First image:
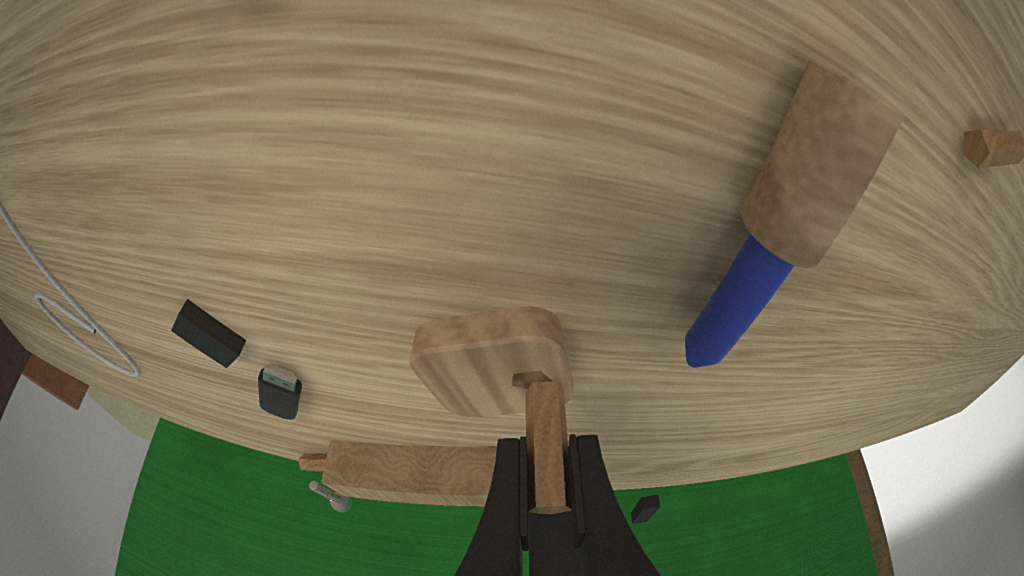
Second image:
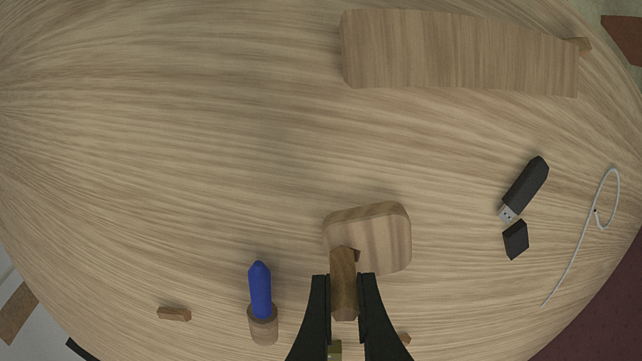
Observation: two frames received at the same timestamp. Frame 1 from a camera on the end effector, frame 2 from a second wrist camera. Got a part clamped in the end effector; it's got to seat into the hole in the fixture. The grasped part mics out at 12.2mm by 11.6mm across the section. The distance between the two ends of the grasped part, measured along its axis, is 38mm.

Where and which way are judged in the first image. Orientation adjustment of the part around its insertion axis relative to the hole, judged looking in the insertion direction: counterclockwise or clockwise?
counterclockwise
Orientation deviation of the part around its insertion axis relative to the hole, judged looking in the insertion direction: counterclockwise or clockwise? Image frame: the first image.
clockwise
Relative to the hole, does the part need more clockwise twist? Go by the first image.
No.
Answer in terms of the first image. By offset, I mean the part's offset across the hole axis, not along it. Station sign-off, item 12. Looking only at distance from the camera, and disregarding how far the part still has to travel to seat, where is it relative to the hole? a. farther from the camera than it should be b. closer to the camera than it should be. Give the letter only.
a
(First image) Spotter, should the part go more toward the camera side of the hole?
Yes
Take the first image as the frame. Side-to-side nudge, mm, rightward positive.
-4 mm
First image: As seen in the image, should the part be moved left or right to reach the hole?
Left
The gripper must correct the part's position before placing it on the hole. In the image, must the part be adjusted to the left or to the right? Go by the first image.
To the left
